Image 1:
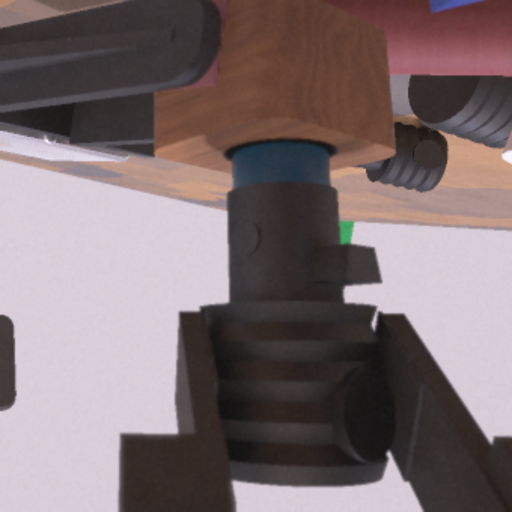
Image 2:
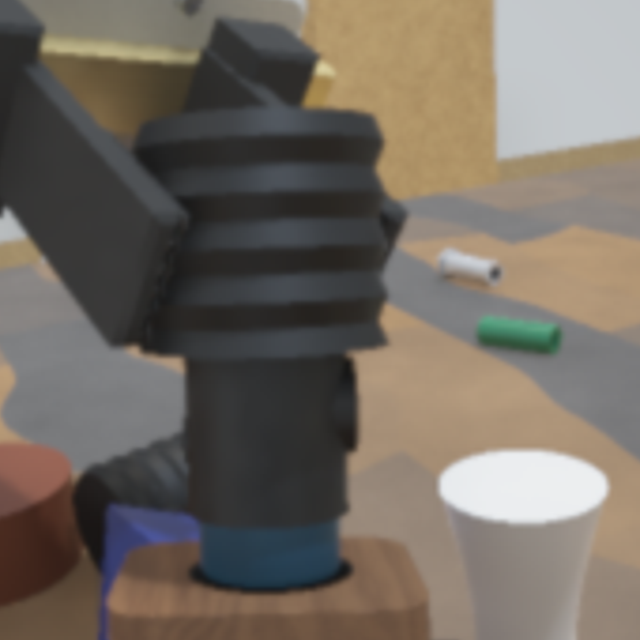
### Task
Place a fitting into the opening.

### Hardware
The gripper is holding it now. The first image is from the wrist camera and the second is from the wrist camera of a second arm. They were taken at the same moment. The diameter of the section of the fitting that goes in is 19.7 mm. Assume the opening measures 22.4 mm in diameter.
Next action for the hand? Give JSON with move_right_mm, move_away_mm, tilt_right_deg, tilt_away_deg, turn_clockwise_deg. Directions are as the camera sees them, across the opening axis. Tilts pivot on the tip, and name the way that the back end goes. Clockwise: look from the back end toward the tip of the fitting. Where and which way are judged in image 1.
{"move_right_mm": 0.0, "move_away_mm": 0.0, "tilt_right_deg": 0, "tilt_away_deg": 0, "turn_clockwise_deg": 0}
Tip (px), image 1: (279, 155)
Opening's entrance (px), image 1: (279, 153)
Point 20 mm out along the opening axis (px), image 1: (283, 250)
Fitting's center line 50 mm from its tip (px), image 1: (290, 412)
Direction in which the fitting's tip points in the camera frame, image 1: [0.01, -0.96, 0.27]
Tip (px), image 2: (270, 567)
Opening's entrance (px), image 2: (270, 569)
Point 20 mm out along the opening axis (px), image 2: (266, 427)
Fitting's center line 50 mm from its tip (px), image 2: (259, 204)
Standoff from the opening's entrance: 0.0 cm
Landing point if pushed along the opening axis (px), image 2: (270, 569)
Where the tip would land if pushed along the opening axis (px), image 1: (279, 153)
